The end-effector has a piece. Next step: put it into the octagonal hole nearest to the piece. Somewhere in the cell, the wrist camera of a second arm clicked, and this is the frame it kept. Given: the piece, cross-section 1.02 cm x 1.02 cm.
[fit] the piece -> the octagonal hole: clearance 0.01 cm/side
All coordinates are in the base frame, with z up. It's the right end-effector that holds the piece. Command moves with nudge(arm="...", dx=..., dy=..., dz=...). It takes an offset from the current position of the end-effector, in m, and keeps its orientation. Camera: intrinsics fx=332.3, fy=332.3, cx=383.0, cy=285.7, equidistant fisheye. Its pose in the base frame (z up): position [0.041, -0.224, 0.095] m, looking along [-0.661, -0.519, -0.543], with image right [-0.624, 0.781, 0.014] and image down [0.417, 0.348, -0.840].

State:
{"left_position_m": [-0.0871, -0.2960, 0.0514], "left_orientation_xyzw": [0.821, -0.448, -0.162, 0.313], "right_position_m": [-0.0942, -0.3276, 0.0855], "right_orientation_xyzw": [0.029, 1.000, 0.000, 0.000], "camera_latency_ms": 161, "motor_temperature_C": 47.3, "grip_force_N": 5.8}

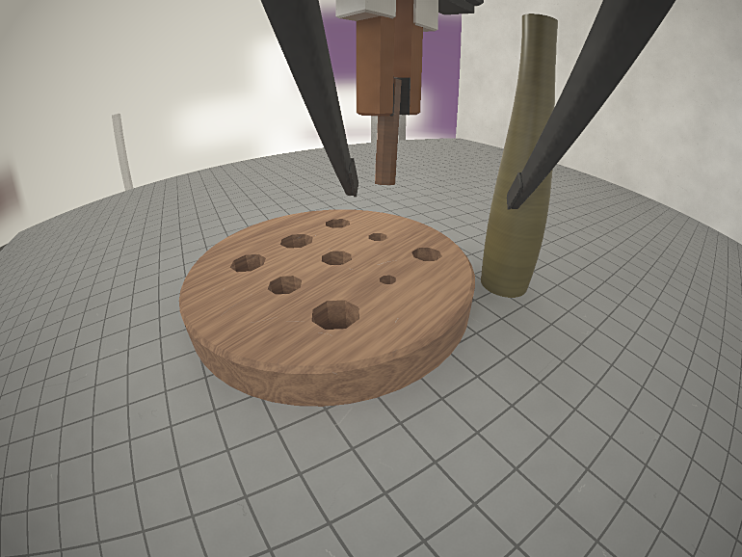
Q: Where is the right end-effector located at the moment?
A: [-0.0942, -0.3276, 0.0855]

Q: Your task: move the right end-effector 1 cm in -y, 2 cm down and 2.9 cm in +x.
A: nudge(arm="right", dx=0.0290, dy=-0.0100, dz=-0.0200)
